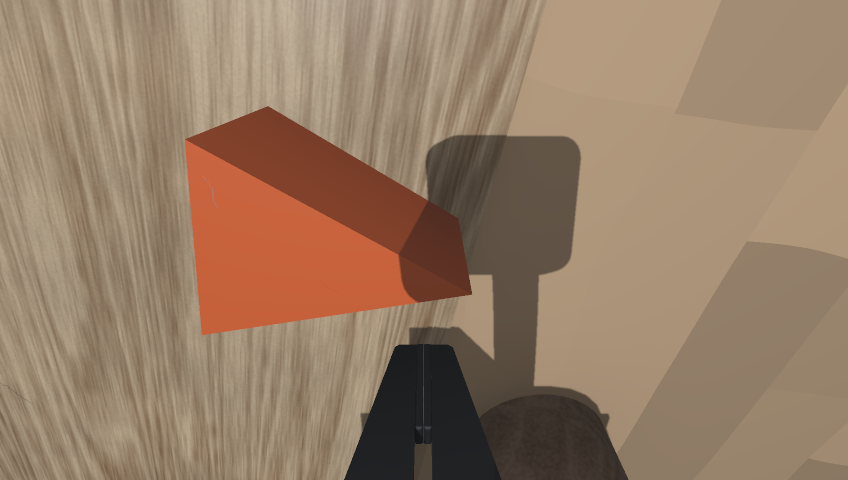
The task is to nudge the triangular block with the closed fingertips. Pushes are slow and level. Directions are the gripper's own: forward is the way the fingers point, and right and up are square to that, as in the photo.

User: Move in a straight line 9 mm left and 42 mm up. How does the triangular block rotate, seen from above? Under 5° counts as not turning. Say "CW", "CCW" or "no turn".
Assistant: CCW

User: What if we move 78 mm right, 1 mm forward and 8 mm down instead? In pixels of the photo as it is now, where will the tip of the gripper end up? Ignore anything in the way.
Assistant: [671, 369]
